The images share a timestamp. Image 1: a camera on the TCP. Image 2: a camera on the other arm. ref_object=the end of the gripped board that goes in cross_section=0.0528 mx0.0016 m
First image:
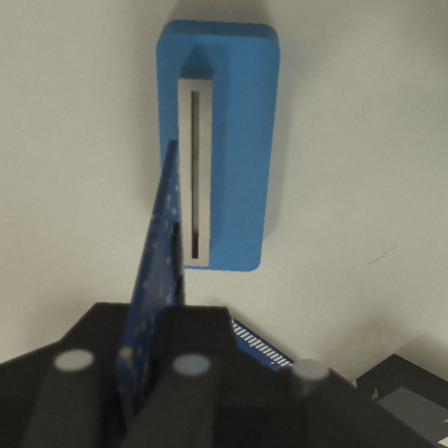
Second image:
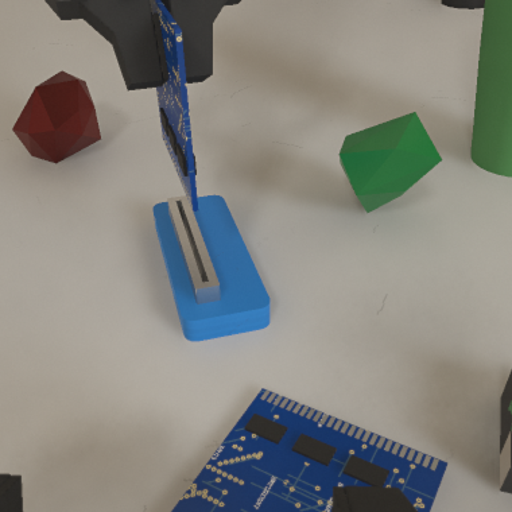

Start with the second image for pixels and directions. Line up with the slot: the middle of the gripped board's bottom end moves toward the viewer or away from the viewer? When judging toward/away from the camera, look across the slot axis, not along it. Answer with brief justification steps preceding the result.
The second image: leading end at (178, 171), slot at (190, 237)
The first image: leading end at (179, 241), slot at (195, 184)
Let g be the gap along the axis, d the offset away from the second image's camera, and s the offset to the right in the second image
s ≈ -1.5 mm
In the second image it looks 21.2 mm out along the axis: 0.84 g + 0.54 d = 21.2
In the first image it looks 12.9 mm out along the axis: 0.61 g - 0.79 d = 12.9
Solving: g = 23.9 mm, d = 2.1 mm
Final answer: Toward
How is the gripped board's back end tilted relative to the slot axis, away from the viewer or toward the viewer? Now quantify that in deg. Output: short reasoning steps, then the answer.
Leading end at (178, 171)
30 mm back along its center line: (167, 75)
If it were straight, that would be at (168, 75)
The difference has a component of 0.2 px toward the viewer
At about 1.16 px/mm, that's 0.2 / 1.16 = 0.2 mm
Its back end leans asin(0.2 / 30) = 0° that way
Final answer: 0°
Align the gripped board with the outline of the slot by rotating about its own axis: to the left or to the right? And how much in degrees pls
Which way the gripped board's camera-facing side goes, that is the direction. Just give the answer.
Left, 1°
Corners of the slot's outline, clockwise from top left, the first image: (190, 92), (199, 92), (198, 257), (191, 257)
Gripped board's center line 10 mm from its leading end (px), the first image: (173, 276)
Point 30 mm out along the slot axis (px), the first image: (182, 270)
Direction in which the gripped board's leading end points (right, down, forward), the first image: [0.03, -0.57, 0.82]
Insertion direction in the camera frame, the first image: [0.03, -0.57, 0.82]
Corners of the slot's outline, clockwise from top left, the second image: (175, 201), (180, 200), (208, 280), (202, 281)
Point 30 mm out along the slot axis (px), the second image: (181, 155)
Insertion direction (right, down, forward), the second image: [0.02, 0.75, 0.66]
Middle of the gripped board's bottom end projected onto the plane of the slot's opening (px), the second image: (186, 234)
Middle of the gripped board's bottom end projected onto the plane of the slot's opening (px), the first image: (190, 176)
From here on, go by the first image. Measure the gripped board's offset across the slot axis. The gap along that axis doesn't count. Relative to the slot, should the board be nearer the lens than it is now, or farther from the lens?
Farther
